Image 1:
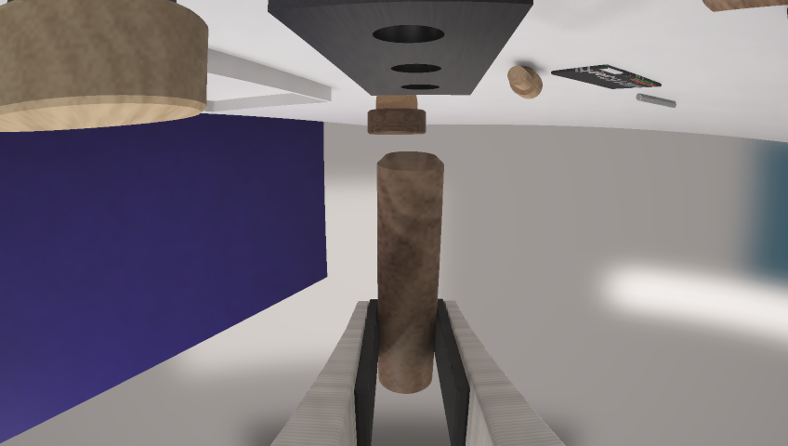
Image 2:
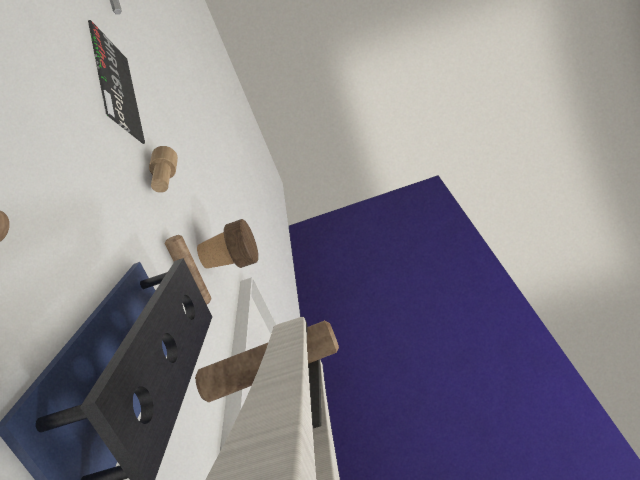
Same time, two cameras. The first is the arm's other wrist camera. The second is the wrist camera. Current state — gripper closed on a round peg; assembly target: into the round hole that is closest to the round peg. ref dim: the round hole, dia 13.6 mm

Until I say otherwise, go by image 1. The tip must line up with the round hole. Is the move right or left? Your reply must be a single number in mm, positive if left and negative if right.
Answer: 0
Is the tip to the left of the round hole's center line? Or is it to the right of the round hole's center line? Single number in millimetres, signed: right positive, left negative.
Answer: 0
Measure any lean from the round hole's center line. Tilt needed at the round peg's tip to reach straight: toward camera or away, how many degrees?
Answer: Away, 10°
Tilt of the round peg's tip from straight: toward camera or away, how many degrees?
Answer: Toward, 10°
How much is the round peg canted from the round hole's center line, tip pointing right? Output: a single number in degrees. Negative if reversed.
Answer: 1
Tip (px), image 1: (410, 155)
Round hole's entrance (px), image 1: (408, 34)
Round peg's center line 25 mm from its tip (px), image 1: (408, 277)
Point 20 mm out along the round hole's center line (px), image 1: (409, 139)
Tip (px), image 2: (200, 387)
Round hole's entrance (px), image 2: (143, 404)
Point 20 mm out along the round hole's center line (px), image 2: (193, 389)
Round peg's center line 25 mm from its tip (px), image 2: (264, 361)
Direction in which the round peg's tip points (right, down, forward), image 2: [-0.94, 0.35, -0.08]
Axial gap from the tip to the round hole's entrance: 23 mm
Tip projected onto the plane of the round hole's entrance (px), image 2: (142, 404)
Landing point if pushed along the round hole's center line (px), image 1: (410, 34)
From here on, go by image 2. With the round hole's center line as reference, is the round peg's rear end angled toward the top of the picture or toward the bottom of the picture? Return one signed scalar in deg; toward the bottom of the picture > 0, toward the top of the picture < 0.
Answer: -4
